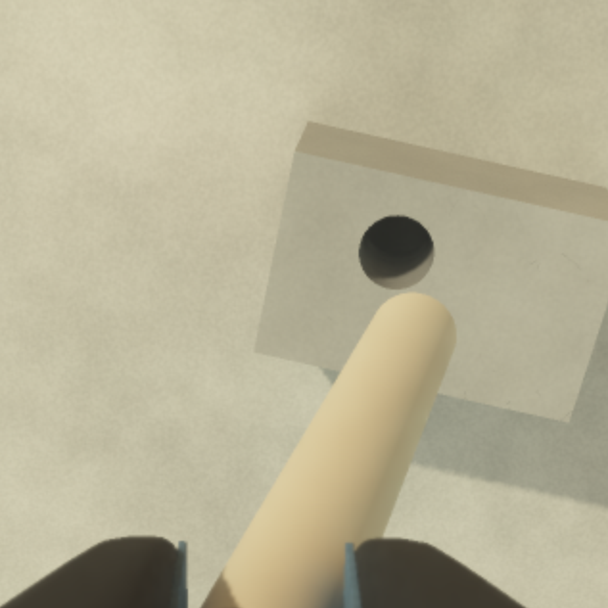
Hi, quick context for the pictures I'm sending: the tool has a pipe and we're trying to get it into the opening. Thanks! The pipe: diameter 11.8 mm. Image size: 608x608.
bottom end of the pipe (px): (413, 334)
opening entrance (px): (396, 252)
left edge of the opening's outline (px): (358, 251)
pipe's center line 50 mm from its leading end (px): (340, 485)
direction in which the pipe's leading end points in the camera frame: [0.24, -0.42, 0.87]

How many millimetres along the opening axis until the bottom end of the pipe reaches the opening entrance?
Hard to tell when looking along the axis: about 26 to 48 mm. A side view would settle it.
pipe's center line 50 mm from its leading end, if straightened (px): (414, 485)
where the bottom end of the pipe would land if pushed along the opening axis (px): (412, 265)

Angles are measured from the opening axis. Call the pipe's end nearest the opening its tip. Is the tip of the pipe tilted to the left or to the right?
The tip is tilted to the right.

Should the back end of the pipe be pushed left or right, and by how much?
Right, 9°

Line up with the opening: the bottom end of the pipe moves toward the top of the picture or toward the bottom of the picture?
up

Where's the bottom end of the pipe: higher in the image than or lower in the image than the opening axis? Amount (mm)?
lower, 2.0 mm
